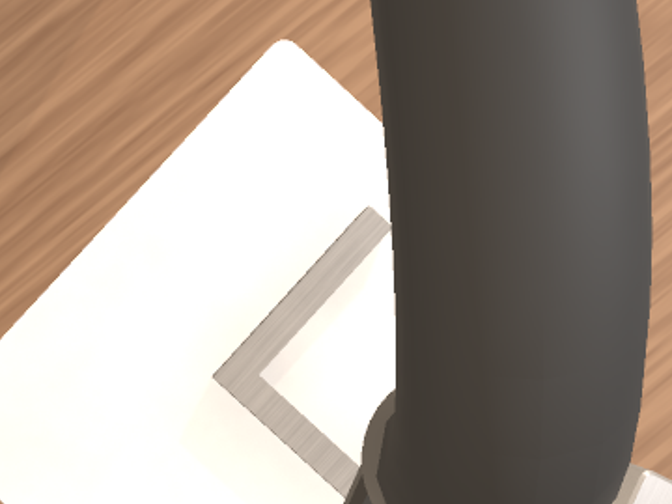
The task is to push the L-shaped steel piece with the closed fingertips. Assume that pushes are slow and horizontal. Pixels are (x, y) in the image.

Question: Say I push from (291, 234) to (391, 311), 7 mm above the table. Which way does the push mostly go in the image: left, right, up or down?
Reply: right

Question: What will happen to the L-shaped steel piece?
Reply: It slides, and turns clockwise by about 35° (seen from above).
